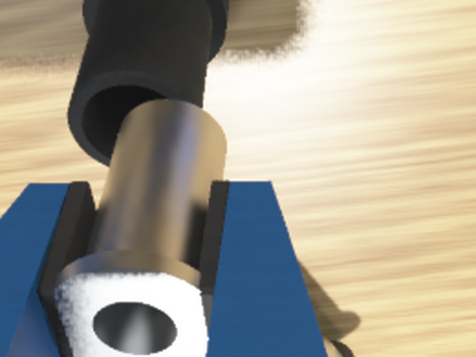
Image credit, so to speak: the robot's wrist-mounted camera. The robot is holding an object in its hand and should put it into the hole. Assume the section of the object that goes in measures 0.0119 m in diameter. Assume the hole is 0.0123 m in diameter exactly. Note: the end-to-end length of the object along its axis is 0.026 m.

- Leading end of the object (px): [173, 143]
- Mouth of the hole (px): [133, 126]
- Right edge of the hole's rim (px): [184, 136]
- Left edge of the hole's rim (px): [81, 116]
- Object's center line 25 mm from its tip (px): [137, 316]
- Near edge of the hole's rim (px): [140, 86]
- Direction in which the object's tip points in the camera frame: [0.01, -0.69, 0.73]
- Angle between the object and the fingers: 0 degrees
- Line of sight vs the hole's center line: 40 degrees
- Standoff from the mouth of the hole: 7.1 mm
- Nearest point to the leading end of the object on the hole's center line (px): [125, 166]
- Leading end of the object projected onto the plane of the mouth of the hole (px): [179, 104]

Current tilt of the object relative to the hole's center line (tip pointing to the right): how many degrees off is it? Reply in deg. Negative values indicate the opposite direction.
2

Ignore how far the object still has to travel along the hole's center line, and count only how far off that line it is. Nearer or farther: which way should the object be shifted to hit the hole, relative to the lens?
Farther
